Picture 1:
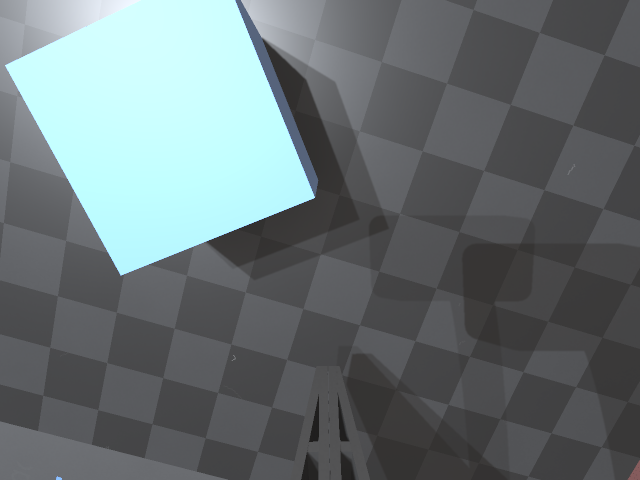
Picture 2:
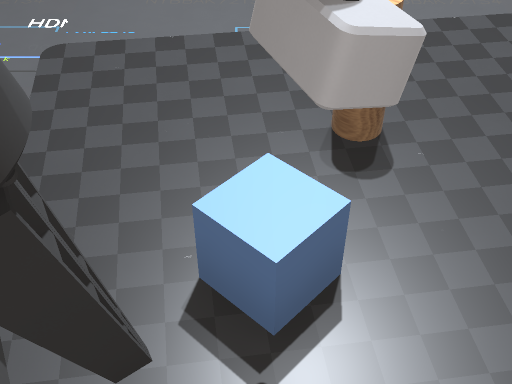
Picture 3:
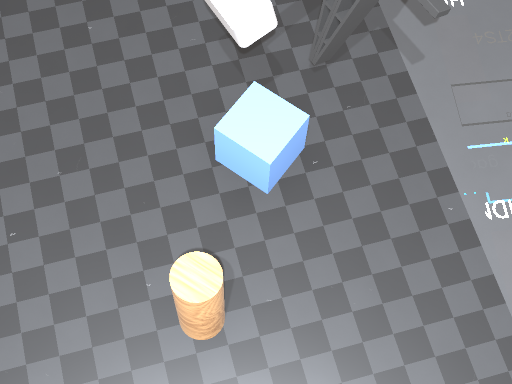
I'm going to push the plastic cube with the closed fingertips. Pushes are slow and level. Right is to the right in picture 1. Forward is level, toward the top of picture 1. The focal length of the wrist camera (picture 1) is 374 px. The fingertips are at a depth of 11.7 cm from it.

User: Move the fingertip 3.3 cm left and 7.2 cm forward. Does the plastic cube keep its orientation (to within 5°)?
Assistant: Yes
